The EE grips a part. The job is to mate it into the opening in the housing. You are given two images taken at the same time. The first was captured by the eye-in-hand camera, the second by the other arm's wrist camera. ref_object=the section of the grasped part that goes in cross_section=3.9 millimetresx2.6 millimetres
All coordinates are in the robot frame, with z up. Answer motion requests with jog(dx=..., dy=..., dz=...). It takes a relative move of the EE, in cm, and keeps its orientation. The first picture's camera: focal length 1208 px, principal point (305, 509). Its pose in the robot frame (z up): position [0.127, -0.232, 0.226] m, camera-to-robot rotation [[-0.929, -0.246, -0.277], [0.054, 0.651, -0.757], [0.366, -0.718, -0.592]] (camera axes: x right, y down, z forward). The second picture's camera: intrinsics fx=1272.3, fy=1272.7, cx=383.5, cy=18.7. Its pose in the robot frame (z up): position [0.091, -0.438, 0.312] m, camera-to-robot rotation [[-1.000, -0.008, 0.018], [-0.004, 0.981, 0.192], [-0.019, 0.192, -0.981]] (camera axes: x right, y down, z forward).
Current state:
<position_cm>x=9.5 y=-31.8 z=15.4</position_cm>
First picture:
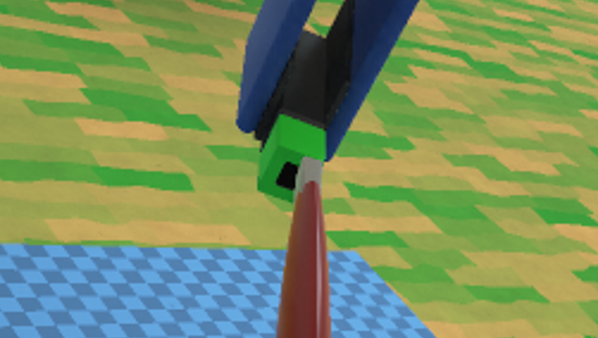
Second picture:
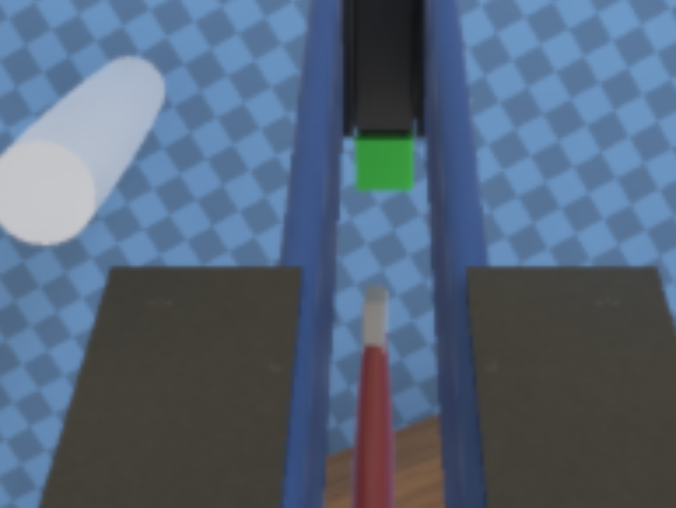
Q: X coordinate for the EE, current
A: 9.5
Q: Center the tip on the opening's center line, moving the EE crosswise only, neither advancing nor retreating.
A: jog(dx=-0.1, dy=-0.2, dz=-1.0)
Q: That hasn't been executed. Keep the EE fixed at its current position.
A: jog(dx=0.0, dy=0.0, dz=0.0)
